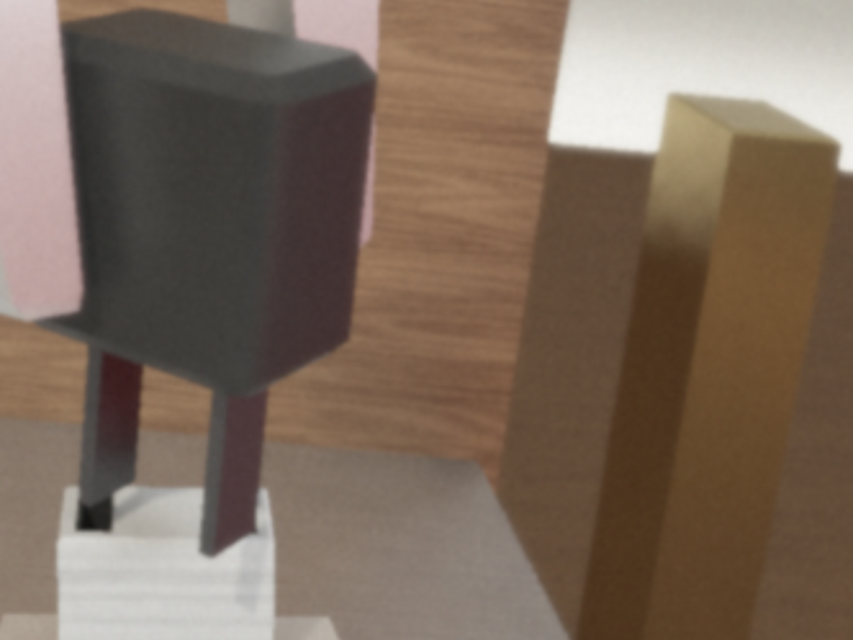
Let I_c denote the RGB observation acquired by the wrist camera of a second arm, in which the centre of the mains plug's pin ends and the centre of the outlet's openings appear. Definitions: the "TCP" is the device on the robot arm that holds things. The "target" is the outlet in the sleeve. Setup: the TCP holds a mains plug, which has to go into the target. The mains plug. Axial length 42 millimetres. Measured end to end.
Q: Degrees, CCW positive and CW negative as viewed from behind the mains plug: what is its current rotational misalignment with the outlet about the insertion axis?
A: -36°
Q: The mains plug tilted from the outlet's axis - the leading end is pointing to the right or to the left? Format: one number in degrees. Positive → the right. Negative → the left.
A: -4
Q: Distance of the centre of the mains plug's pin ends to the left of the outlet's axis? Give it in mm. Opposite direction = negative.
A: 0.1
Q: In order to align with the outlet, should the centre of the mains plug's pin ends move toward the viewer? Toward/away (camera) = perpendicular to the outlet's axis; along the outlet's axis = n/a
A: no
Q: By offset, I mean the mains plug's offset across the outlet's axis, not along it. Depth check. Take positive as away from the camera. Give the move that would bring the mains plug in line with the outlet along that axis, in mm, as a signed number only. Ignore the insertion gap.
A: +6.3
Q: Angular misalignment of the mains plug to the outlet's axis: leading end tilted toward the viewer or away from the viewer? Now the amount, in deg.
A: 2° away
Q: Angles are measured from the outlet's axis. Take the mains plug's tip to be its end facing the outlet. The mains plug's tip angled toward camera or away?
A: away
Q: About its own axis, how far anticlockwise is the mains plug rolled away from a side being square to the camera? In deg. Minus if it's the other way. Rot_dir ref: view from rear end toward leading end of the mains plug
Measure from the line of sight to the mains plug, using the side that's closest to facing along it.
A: -34
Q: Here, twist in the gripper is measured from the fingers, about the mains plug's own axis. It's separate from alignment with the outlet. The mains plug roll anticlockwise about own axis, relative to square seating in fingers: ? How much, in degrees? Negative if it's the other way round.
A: 23
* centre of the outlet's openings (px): [165, 512]
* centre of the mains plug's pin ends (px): [165, 519]
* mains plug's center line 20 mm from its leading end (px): [182, 299]
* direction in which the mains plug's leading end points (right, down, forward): [-0.07, 0.97, 0.24]
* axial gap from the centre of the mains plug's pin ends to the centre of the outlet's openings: 2.4 mm
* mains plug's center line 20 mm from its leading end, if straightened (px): [165, 296]
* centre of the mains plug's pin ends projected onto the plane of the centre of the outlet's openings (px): [165, 545]
